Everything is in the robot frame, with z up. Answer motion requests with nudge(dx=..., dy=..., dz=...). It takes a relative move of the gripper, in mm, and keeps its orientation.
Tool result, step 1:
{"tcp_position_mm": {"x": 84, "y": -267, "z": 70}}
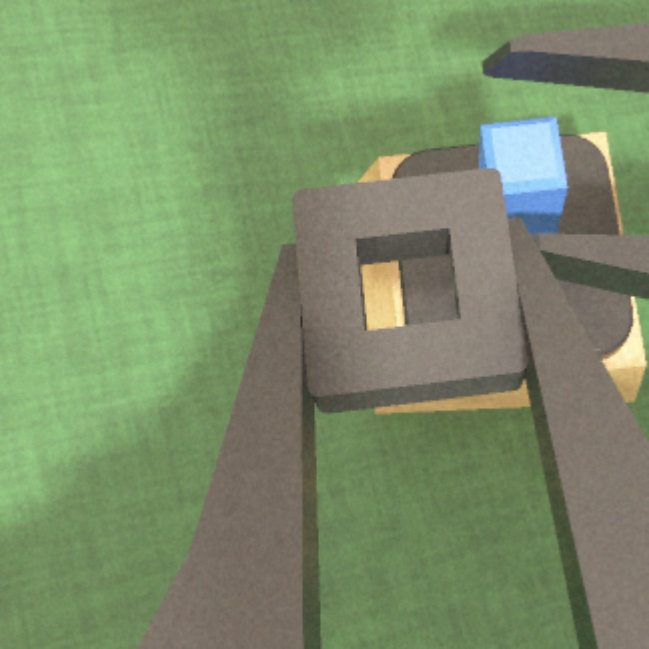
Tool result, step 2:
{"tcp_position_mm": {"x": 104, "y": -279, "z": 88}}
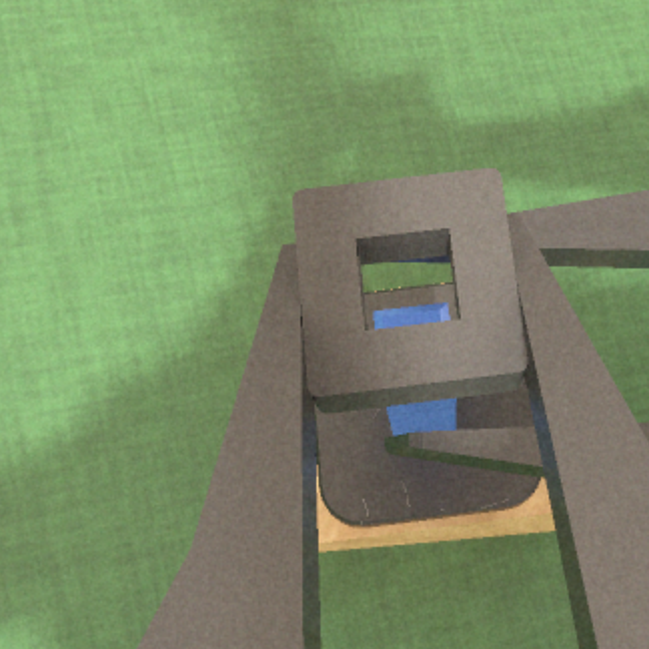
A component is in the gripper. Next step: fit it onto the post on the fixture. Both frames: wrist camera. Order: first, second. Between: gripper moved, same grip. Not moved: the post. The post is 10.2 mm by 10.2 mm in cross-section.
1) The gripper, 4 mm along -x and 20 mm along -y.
nudge(dx=-4, dy=-20, dz=0)
